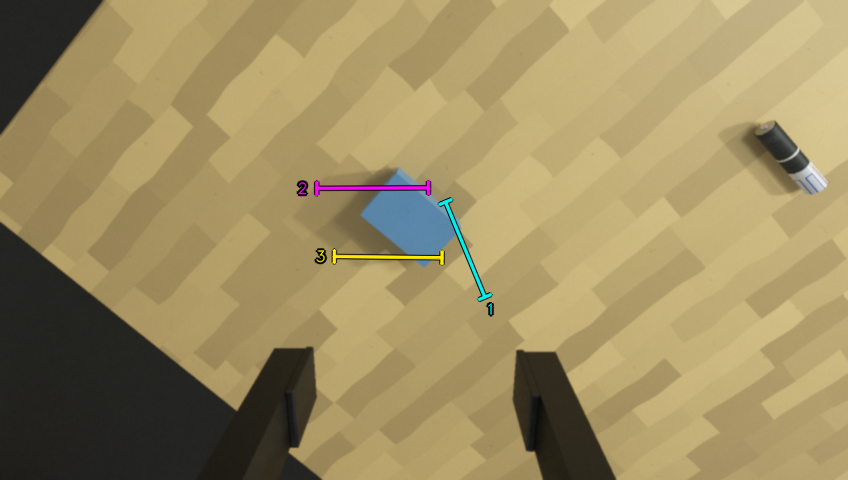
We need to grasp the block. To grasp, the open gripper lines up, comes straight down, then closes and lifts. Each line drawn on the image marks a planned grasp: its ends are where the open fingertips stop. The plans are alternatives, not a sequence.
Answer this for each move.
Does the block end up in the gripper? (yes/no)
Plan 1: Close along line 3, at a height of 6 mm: no
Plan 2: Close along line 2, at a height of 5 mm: no
